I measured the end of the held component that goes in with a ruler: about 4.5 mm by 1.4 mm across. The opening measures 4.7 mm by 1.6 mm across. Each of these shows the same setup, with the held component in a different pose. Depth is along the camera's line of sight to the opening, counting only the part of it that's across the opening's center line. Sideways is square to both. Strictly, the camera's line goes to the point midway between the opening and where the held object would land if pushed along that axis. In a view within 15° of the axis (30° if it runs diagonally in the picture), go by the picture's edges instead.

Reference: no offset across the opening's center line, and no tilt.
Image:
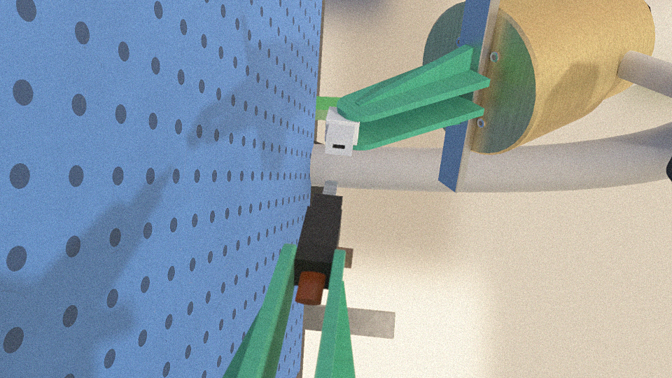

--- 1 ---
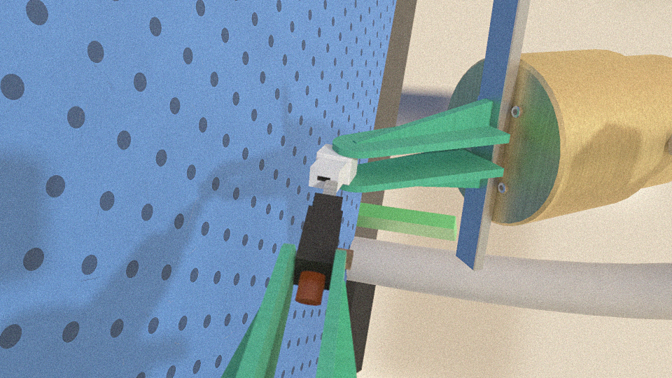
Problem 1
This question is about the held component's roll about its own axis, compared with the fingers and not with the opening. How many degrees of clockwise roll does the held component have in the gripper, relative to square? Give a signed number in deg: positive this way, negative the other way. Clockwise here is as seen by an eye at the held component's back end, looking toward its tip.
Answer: +3
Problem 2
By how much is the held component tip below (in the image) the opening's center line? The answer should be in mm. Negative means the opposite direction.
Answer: +0.5
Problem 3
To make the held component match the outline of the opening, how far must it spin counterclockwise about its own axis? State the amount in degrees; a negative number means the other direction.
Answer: +4
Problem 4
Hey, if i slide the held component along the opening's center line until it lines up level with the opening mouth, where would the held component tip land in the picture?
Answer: [332, 181]
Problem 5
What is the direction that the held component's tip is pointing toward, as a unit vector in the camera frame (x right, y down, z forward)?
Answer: [0.10, -0.57, 0.81]
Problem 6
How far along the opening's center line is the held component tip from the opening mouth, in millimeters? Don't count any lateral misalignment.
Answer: 0.6 mm

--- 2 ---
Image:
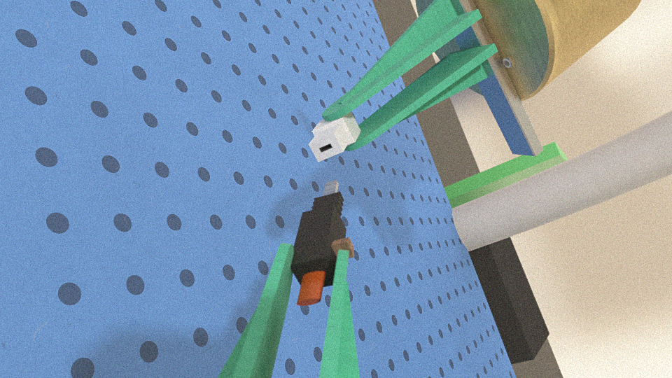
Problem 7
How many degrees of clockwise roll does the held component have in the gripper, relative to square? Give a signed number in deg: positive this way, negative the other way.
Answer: -25
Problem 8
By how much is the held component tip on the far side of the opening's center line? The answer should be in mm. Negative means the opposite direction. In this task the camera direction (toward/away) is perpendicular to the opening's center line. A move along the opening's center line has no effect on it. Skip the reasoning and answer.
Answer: +6.0
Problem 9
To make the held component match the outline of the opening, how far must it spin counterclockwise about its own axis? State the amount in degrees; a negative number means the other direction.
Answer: +8
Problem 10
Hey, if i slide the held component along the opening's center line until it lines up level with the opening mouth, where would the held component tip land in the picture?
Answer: [337, 172]
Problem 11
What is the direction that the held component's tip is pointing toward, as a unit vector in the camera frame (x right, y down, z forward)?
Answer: [0.10, -0.57, 0.81]
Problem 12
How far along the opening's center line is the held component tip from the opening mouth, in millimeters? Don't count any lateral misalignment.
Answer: 7.9 mm

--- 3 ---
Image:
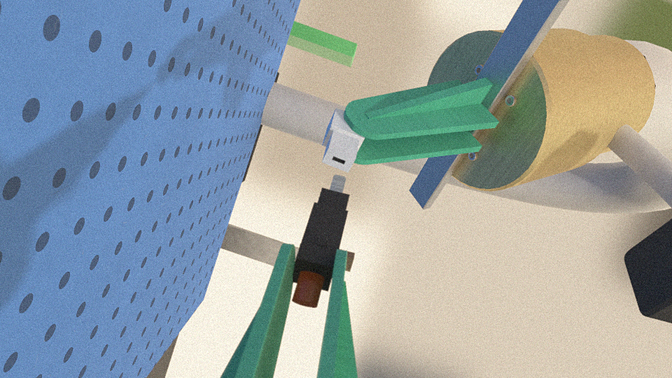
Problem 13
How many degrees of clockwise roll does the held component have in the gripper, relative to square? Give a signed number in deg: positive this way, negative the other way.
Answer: +7
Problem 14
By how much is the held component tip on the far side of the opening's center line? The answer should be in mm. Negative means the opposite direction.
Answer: -1.4
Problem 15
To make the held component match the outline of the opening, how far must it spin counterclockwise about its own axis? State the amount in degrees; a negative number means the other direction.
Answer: -11
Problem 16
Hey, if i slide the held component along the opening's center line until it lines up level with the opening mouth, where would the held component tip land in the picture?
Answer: [344, 158]
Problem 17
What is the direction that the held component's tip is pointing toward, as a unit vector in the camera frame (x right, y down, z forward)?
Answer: [0.17, -0.61, 0.77]
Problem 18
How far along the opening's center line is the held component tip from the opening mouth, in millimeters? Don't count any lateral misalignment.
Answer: 10.5 mm

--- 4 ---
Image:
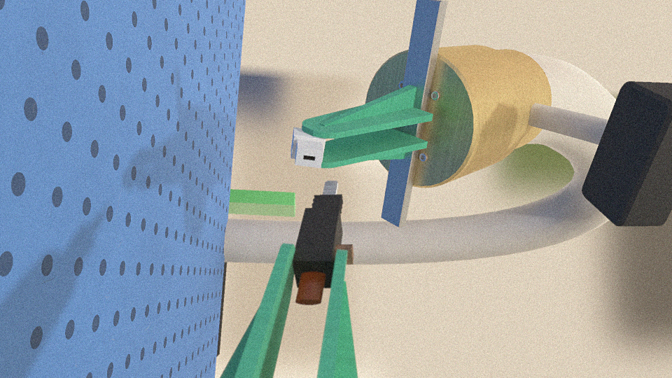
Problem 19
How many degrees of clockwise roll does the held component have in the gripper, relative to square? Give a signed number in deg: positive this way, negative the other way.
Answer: -9
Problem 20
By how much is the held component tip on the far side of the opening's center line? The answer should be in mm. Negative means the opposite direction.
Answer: -0.3
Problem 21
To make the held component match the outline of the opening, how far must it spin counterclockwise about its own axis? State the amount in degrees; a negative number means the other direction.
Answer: -15
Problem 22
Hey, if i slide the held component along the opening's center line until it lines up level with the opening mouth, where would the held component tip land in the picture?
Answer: [326, 154]
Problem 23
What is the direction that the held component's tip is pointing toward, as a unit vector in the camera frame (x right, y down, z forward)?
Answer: [0.10, -0.57, 0.81]
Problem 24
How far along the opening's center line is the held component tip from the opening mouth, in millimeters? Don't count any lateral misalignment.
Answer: 29.0 mm

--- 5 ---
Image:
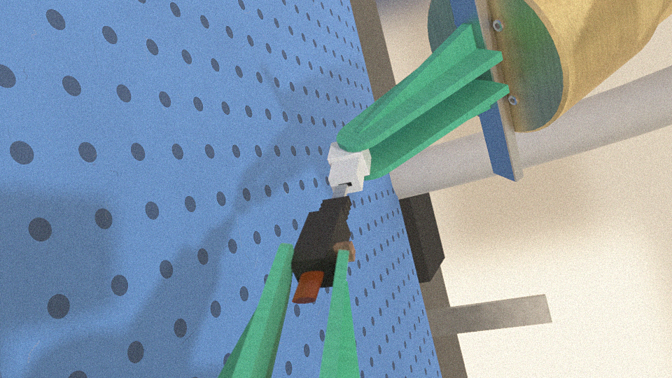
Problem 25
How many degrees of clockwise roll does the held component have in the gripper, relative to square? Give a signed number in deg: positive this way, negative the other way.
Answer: -22
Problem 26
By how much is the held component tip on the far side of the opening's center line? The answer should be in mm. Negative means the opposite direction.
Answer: -1.8
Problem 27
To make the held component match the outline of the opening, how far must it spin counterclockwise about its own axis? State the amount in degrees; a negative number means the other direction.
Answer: 0
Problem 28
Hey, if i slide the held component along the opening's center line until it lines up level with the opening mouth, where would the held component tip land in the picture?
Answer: [343, 180]
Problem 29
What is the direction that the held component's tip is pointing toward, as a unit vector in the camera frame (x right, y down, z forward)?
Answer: [0.19, -0.54, 0.82]
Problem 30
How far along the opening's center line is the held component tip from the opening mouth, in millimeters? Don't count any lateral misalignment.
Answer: 3.1 mm

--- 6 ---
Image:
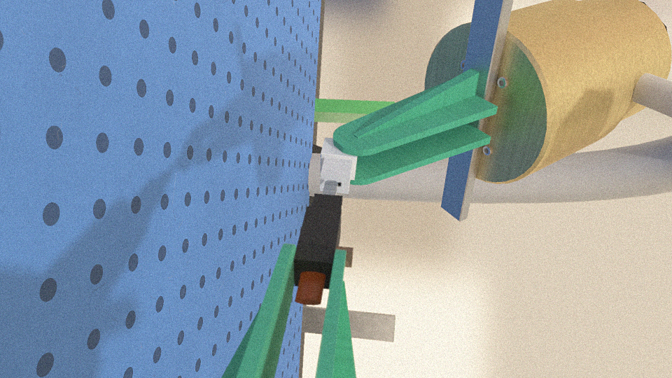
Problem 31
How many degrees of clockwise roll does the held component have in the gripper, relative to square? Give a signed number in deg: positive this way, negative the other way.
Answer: -2
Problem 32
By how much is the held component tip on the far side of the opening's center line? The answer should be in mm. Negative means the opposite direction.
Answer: -3.7
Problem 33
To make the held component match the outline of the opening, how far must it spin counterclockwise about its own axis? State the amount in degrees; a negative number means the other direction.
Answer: -2
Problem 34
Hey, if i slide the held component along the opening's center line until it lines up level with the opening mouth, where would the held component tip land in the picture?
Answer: [333, 174]
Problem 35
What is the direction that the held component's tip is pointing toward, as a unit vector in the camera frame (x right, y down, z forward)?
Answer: [0.10, -0.57, 0.81]
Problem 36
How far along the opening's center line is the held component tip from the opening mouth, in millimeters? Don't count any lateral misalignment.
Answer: 4.3 mm

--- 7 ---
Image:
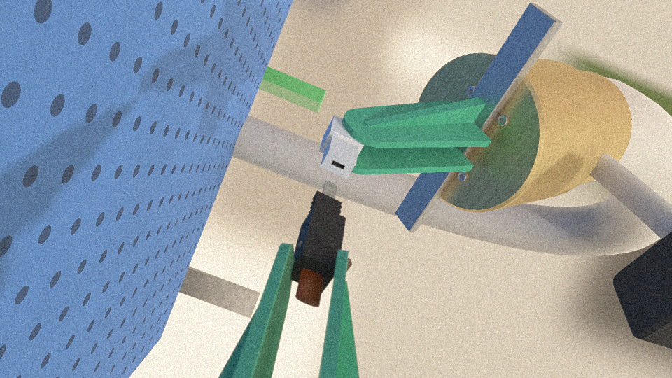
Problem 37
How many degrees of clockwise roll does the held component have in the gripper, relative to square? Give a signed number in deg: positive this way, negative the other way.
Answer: +23
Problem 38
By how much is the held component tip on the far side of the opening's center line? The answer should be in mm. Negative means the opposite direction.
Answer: +5.1
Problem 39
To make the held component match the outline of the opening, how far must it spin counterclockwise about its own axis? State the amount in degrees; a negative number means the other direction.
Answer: +2
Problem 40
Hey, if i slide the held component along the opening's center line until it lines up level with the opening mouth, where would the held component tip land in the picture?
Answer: [332, 176]
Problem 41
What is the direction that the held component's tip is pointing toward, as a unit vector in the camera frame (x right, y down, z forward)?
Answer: [0.10, -0.56, 0.82]
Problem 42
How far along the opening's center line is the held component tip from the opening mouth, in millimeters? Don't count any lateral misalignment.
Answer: 4.7 mm
